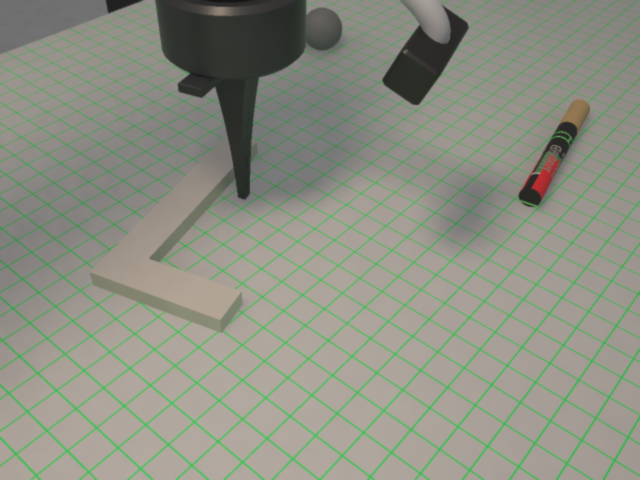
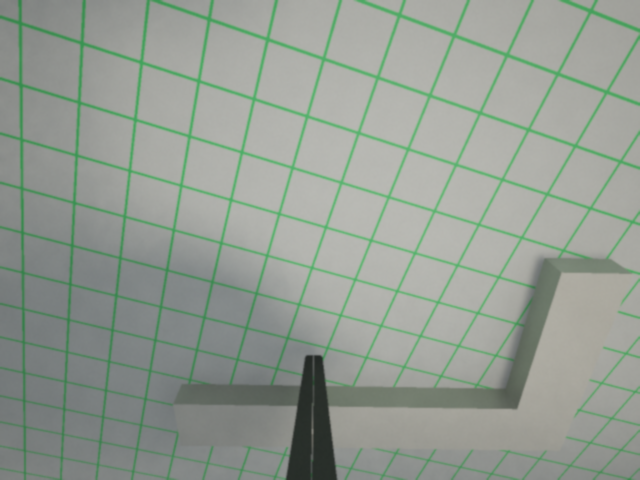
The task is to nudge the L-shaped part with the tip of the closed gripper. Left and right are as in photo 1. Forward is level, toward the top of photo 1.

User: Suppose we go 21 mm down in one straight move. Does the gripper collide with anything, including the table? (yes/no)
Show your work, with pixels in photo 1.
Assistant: Path of the gripper's tip: (244, 196) to (245, 220)
Height above the table: 6 mm to -15 mm
After 7 mm, a finger hits the table at (239, 205).
Answer: yes
